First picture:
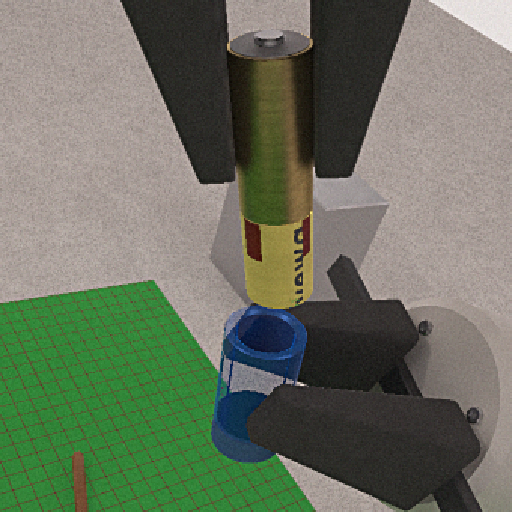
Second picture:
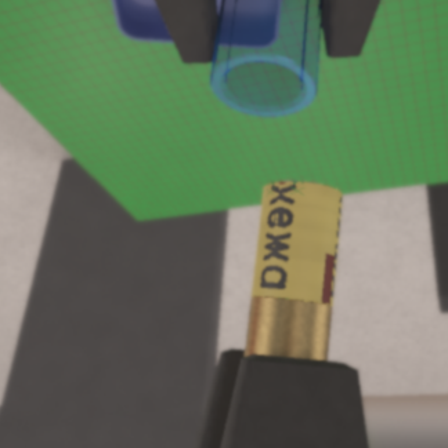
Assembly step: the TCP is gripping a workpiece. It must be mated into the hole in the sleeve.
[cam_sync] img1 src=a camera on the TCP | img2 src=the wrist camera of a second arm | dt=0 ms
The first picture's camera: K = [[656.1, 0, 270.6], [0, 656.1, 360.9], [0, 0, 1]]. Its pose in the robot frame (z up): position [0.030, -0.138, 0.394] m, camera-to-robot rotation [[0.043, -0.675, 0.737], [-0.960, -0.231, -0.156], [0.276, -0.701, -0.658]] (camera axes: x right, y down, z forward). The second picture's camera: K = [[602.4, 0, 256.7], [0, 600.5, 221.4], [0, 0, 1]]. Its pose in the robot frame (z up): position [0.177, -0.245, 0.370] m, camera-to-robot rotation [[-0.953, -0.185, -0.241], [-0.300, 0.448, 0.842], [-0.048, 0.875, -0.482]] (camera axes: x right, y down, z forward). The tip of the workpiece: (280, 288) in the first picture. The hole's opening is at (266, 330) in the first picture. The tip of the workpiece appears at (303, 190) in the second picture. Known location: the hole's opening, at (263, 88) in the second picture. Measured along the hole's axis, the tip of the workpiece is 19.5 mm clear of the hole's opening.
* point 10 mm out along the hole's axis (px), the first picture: (272, 297)
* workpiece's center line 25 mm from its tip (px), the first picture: (275, 183)
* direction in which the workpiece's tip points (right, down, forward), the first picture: [0.04, 0.72, 0.69]
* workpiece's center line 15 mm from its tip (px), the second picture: (294, 272)
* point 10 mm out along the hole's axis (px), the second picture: (258, 134)
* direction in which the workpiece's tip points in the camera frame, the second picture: [0.11, -0.98, 0.19]
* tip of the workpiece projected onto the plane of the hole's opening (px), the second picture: (309, 98)
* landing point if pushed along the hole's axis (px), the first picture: (267, 355)

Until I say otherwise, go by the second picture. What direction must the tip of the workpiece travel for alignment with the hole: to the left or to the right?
left

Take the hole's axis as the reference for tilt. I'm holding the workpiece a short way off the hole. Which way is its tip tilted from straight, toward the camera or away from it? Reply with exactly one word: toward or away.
toward

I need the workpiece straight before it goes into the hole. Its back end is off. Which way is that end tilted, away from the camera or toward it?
Away from the camera.

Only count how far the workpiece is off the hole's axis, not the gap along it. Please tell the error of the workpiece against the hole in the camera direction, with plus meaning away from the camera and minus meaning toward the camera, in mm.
+2.1 mm

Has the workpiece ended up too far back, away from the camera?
Yes
